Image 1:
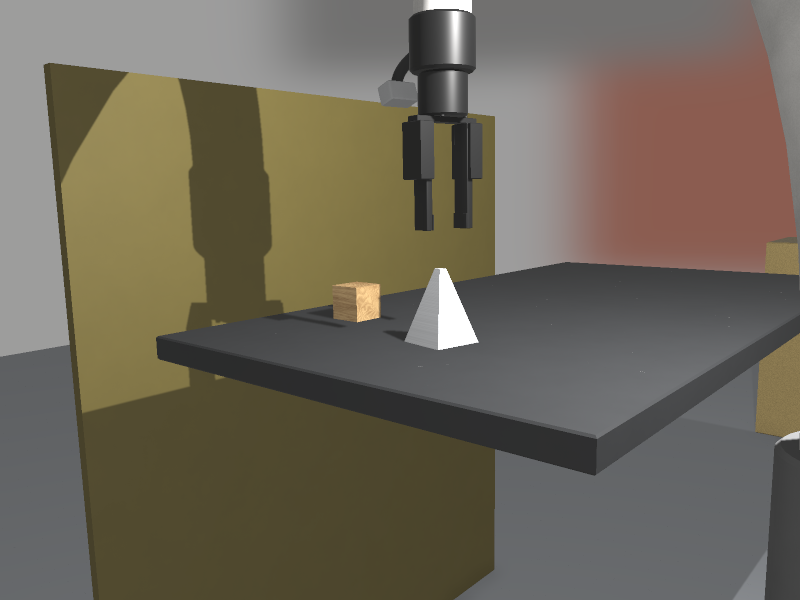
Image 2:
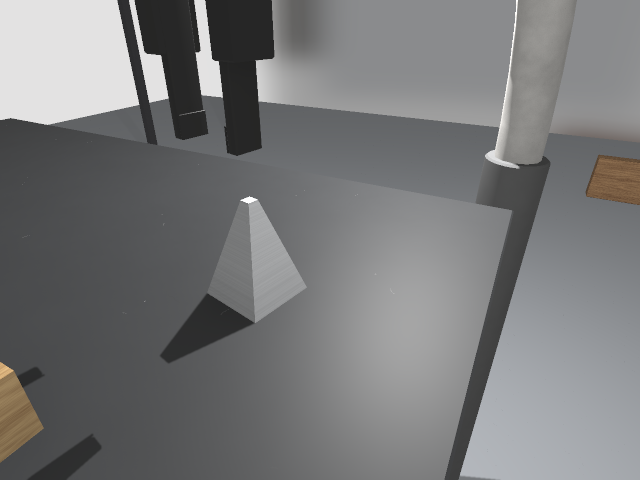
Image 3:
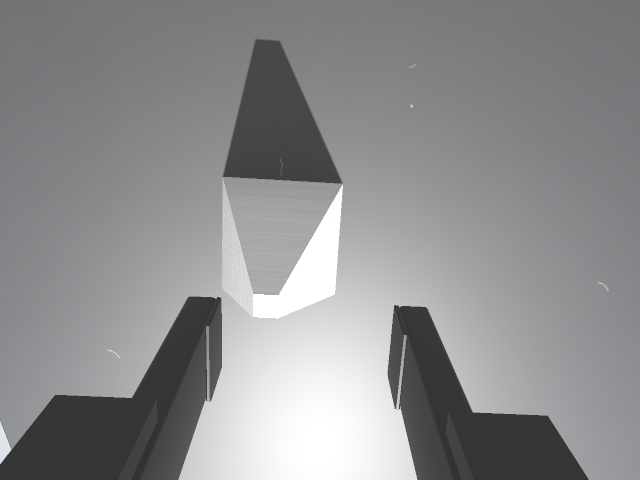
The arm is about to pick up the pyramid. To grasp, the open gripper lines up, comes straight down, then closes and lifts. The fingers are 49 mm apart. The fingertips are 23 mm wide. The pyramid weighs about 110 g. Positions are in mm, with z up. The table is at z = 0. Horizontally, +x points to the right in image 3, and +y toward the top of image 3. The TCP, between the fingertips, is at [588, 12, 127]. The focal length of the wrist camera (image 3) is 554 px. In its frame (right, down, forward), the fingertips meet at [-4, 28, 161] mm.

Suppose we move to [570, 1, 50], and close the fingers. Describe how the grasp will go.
It's held firmly, and lifts cleanly.

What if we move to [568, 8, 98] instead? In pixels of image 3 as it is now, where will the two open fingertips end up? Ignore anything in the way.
[179, 304] and [322, 310]

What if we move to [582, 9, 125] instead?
[205, 340] and [370, 347]

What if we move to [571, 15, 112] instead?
[176, 304] and [332, 311]

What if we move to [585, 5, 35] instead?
[250, 253] and [358, 258]
